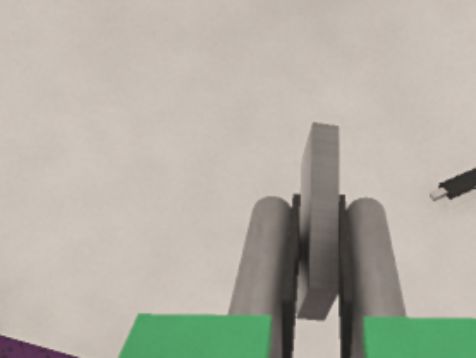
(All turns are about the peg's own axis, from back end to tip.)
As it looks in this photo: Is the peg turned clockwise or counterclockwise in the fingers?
clockwise
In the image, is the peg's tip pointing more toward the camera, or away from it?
away
